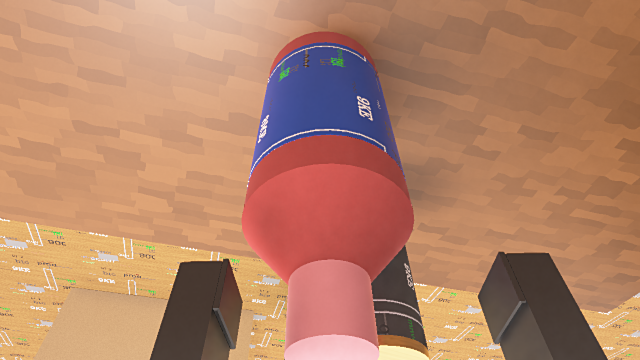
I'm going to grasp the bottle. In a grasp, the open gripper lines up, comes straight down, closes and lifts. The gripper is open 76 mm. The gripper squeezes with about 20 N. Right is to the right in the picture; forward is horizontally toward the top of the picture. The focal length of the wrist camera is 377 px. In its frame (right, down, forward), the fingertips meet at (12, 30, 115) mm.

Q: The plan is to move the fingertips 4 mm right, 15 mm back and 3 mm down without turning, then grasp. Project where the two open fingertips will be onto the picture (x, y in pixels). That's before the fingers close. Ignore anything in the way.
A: (257, 298) and (483, 293)

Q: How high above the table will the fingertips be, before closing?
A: 141 mm

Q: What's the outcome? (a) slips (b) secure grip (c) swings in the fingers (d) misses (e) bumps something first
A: b

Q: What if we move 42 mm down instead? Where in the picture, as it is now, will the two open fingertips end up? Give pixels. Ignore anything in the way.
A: (253, 187) and (450, 181)
